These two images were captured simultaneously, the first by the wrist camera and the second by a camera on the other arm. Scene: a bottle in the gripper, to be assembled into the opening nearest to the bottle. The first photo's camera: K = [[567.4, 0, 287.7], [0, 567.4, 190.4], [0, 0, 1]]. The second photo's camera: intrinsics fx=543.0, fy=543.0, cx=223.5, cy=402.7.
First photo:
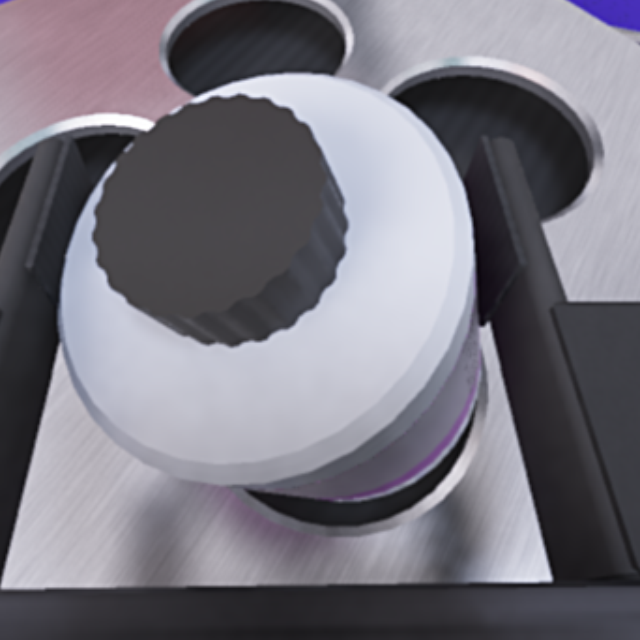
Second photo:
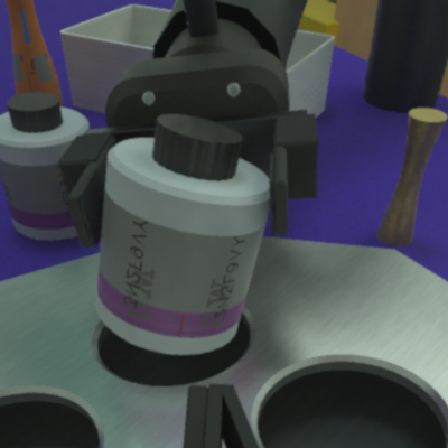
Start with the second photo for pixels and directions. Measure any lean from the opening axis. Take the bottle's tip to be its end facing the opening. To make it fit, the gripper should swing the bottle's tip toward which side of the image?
Right
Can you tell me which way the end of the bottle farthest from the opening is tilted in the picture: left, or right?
Right
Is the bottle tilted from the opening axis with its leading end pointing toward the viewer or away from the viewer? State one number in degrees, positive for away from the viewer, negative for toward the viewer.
-2
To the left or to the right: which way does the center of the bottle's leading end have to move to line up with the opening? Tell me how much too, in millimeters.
right, 1.6 mm
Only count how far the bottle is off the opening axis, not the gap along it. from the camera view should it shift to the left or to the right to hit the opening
to the right
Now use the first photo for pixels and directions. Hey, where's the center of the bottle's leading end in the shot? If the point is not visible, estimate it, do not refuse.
(342, 351)
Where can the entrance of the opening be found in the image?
(334, 363)
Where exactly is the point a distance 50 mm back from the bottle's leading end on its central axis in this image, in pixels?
(269, 269)
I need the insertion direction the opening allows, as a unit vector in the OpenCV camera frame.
[0.04, 0.60, 0.80]
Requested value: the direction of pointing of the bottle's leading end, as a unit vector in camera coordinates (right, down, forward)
[0.30, 0.48, 0.82]
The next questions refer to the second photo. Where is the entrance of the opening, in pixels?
(173, 331)
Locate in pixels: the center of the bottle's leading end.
(167, 316)
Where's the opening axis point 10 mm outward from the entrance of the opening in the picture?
(170, 311)
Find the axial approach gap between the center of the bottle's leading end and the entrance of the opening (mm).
7.8 mm
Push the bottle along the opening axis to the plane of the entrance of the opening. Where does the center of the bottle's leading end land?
(169, 331)
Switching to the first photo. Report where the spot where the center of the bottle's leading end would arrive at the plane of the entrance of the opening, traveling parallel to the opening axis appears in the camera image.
(341, 363)
